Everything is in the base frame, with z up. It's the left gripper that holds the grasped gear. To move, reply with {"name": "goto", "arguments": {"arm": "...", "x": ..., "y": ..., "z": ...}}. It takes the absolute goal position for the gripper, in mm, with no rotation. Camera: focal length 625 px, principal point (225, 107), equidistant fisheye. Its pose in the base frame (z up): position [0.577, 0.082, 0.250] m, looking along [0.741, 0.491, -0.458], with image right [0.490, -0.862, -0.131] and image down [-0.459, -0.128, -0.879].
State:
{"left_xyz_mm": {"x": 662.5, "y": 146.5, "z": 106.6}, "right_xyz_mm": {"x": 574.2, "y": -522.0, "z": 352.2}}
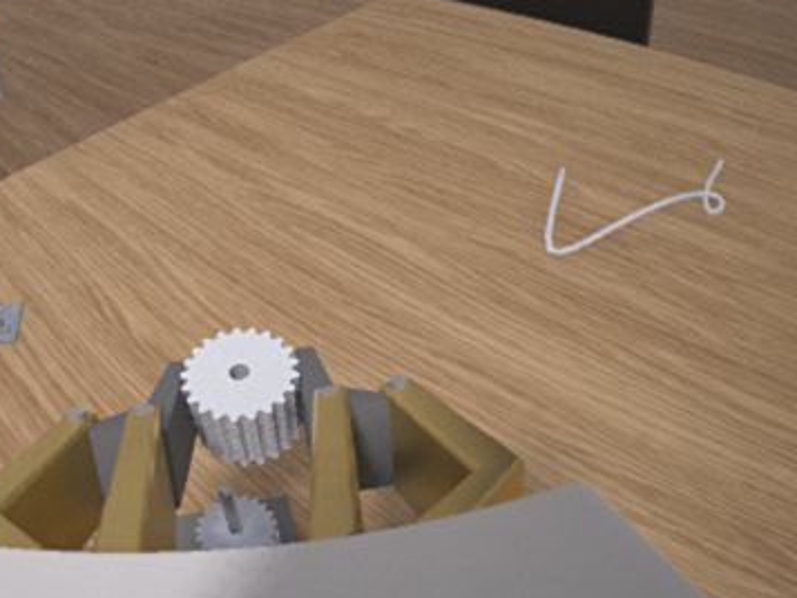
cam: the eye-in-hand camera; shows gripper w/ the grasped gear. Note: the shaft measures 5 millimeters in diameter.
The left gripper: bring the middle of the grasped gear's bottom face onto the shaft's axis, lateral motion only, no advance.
{"name": "goto", "arguments": {"arm": "left", "x": 655.3, "y": 156.8, "z": 106.6}}
